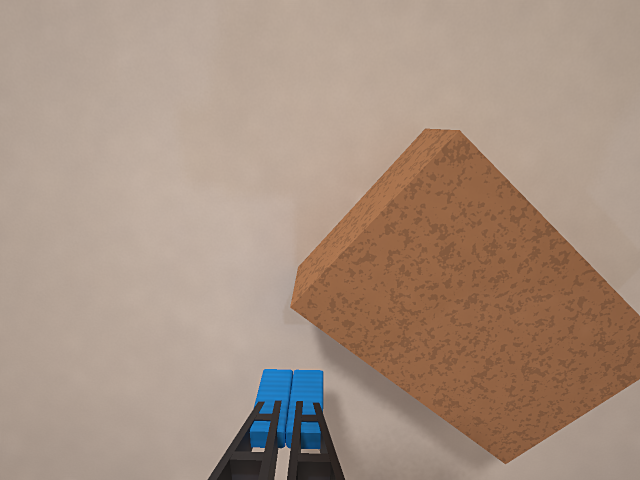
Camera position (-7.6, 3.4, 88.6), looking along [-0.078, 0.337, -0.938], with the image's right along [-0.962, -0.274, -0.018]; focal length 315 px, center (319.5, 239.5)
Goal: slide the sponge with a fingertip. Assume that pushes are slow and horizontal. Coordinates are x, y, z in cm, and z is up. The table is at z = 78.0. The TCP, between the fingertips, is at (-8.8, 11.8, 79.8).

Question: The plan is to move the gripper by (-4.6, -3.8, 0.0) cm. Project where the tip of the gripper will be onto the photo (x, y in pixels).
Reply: (460, 320)

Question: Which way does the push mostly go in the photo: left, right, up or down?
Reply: right

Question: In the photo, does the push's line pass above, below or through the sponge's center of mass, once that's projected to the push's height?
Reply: Through it

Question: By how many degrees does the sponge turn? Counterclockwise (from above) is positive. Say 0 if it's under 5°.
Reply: 0

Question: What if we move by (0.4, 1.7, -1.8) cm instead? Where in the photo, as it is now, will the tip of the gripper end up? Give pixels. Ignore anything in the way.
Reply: (278, 373)

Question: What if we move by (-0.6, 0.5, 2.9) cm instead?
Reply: (301, 474)

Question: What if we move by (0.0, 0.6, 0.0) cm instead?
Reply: (289, 388)

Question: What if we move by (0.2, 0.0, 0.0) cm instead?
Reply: (288, 375)
